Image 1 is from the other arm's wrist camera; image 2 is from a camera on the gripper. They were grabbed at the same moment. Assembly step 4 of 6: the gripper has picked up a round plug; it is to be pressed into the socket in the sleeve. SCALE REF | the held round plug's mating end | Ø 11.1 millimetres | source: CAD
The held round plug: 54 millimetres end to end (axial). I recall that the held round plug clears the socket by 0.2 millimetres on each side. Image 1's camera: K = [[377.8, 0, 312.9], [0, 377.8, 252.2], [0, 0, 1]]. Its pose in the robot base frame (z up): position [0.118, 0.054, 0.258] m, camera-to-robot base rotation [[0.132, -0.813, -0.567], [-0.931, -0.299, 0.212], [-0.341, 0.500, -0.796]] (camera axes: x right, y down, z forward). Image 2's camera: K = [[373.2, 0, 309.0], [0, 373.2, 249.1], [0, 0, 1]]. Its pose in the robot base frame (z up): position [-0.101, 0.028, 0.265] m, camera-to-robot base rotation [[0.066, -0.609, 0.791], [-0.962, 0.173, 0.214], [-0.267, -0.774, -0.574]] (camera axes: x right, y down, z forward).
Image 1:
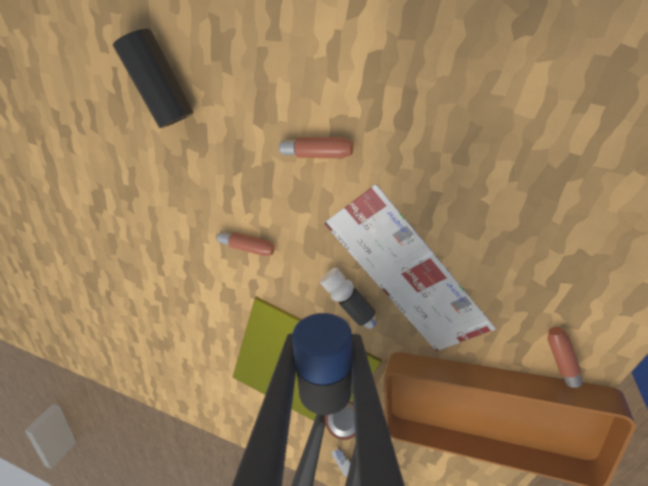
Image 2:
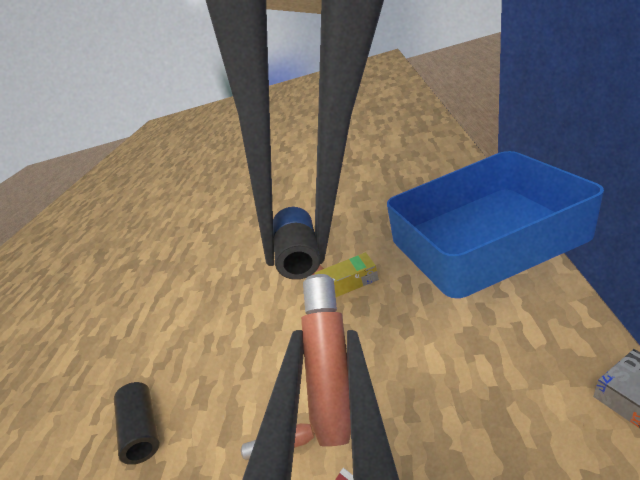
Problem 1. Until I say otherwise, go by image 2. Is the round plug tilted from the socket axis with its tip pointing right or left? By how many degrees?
right, 5 deg
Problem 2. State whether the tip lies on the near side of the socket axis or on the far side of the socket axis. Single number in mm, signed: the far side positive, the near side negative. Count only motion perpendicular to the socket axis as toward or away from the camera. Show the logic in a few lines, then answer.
Image 2: tip at (317, 277), socket at (298, 263)
Image 1: tip at (343, 419), socket at (325, 391)
Let g be the gap along the axis, d the offset away from image 2's camera, and s the offset to the right in image 2
s ≈ 6.3 mm
In image 2 it looks 6.0 mm out along the axis: 0.64 g + 0.77 d - 0.03 s = 6.0
In image 1 it looks 9.1 mm out along the axis: 0.59 g - 0.79 d + 0.18 s = 9.1
Solving: g = 11.5 mm, d = -1.5 mm
So: -1.5
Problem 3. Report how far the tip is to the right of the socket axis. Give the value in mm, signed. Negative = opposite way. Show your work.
Tip at (317, 277), socket at (298, 263)
Gap along the axis ≈ 11.5 mm
Pushed straight in, it lands at (313, 257)
Its miss has a component of 16.5 px right
Scale that way ≈ 2.61 px/mm
Offset = 16.5 / 2.61 = 6.3 mm
So: 6.3
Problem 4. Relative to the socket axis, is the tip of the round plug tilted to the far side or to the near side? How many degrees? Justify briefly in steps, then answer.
If it were straight, the round plug would be seen about 42° from end-on
It's seen about 74° from end-on
Its tail end leans 74 - 42 = 32° to the far side, so its tip points to the near side
So: near side, 32 deg
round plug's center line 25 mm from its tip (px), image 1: (343, 419)
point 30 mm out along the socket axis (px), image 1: (327, 441)
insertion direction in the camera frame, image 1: [-0.05, -0.83, -0.56]
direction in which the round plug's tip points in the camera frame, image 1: [-0.07, -0.41, -0.91]
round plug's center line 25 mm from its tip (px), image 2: (324, 348)
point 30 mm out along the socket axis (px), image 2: (306, 322)
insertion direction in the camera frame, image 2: [-0.12, -0.60, 0.79]
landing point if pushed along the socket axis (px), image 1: (343, 398)
